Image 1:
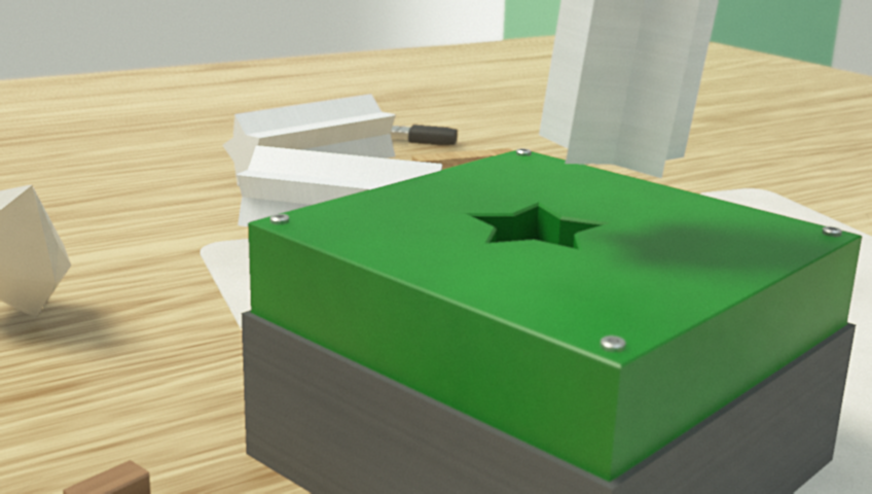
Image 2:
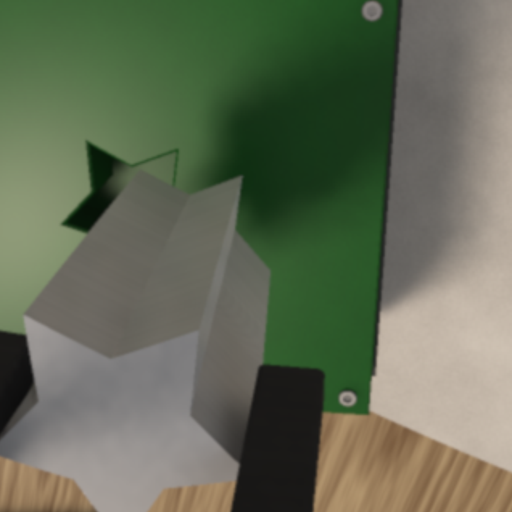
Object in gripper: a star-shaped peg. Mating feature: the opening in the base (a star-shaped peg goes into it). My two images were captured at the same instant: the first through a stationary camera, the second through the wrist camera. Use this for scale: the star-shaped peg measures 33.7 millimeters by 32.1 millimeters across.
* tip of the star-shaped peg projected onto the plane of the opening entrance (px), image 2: (209, 208)
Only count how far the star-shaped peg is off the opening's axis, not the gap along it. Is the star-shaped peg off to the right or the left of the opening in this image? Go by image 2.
The right
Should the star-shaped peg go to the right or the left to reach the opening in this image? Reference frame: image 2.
The left
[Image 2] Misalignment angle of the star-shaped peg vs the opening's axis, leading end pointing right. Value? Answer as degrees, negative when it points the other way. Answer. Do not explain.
-5
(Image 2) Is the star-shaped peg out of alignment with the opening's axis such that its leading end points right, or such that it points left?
left
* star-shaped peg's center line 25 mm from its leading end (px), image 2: (172, 283)
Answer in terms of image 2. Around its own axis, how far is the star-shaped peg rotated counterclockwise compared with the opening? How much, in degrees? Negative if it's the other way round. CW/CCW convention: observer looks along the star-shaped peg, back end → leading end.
0
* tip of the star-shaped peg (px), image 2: (189, 240)
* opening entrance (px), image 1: (535, 225)
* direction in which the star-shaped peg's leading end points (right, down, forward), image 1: [-0.12, 0.92, 0.37]
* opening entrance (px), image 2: (131, 208)
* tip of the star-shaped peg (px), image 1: (611, 152)
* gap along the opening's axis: 21.8 mm
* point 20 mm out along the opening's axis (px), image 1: (541, 145)
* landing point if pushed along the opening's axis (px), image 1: (603, 243)
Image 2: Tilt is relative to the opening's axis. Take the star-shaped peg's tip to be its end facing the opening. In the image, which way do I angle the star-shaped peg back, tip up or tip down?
Tip up
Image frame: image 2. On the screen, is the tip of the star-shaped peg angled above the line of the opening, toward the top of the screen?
No
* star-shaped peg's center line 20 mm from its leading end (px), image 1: (628, 66)
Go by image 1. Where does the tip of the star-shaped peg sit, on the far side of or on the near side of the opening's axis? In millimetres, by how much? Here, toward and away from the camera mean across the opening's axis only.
9.3 mm to the near side
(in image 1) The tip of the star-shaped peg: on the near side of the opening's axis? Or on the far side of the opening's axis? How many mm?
9.3 mm to the near side
